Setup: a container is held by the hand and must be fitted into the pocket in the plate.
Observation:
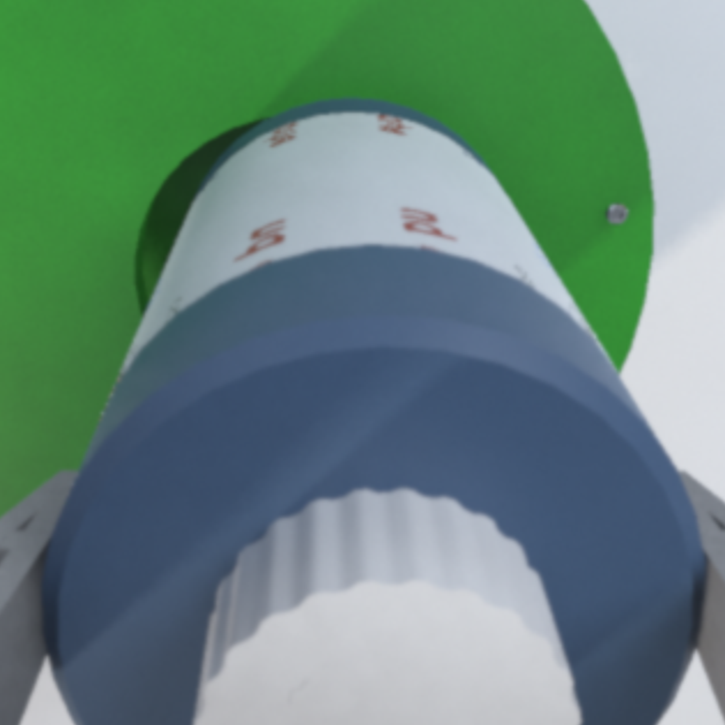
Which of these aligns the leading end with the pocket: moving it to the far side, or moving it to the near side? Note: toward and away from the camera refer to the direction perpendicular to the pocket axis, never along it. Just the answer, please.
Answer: far side
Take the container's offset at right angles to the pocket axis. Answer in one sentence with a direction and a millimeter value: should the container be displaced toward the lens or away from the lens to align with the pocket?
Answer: It should be displaced 5 mm away from the lens.
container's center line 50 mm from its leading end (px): (360, 381)
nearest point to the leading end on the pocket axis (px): (299, 281)
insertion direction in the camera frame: [-0.05, -0.25, 0.97]
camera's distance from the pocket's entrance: 19.0 cm
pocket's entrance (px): (300, 276)
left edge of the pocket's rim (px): (134, 276)
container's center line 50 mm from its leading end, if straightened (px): (359, 370)
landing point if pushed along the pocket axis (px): (350, 253)
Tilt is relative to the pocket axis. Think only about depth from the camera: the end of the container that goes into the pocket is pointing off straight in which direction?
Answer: Toward the camera
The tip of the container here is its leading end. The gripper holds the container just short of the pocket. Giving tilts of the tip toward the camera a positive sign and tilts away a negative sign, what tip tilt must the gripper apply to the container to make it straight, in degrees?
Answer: -2°
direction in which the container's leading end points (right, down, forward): [-0.05, -0.29, 0.96]
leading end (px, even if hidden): (350, 257)
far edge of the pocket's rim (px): (300, 424)
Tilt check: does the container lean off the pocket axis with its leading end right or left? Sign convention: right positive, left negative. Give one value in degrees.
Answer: 0
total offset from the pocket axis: 11 mm
